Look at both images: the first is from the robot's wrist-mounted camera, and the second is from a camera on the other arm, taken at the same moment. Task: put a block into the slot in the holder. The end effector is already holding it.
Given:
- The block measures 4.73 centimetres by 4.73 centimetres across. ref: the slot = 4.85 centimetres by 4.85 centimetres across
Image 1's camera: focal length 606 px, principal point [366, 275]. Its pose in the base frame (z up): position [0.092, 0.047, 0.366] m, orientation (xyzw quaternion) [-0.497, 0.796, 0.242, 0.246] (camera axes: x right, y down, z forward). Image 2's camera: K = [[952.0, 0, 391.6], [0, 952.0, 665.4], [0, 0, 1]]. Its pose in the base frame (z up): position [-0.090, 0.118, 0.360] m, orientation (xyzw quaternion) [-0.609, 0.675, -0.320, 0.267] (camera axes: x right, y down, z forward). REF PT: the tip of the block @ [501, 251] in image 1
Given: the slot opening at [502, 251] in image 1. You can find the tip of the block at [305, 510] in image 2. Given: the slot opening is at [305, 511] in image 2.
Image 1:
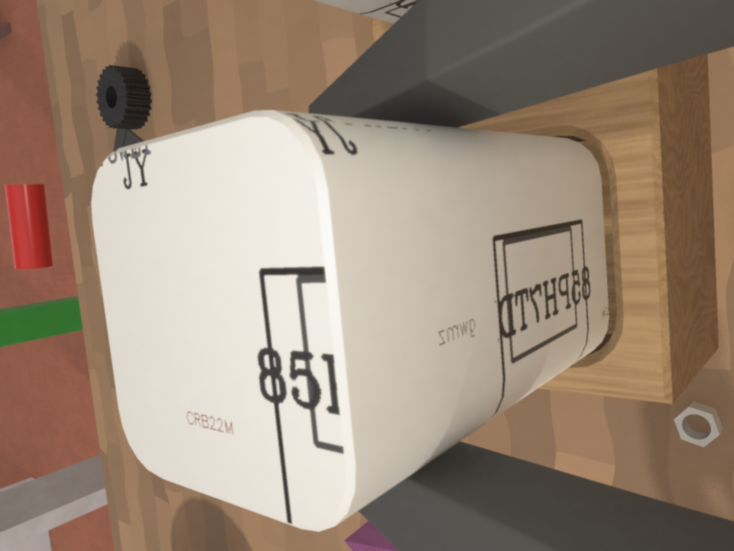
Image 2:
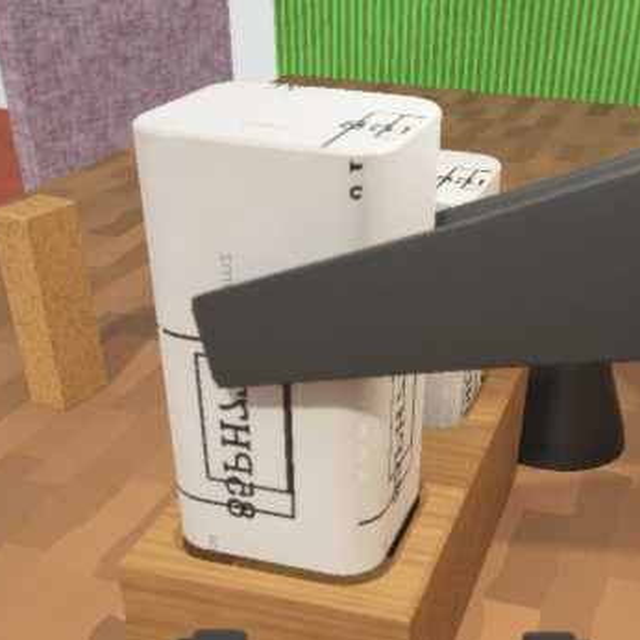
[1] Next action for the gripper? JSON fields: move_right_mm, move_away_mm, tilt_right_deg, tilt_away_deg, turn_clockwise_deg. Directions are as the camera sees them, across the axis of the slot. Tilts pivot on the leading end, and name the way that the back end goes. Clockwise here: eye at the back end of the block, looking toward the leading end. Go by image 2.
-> {"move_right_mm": 0.0, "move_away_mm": 0.0, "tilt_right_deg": 0, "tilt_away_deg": 0, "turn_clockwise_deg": 0}
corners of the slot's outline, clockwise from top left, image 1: [407, 159], [603, 127], [616, 362], [424, 347]
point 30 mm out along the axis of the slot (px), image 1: [430, 268]
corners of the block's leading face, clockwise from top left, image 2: [252, 450], [422, 480], [369, 582], [173, 543]
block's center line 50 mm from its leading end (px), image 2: [299, 297]
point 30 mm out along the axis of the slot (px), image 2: [301, 392]
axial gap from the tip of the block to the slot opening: 0.4 mm
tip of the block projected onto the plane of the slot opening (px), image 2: [305, 511]
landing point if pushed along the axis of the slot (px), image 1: [502, 251]
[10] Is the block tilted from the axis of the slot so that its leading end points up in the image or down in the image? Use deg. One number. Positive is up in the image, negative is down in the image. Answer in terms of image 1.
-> -0.1
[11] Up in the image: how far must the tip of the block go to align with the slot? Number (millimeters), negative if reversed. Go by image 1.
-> 0.0
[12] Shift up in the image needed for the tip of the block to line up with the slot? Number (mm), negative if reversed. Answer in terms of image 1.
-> 0.0
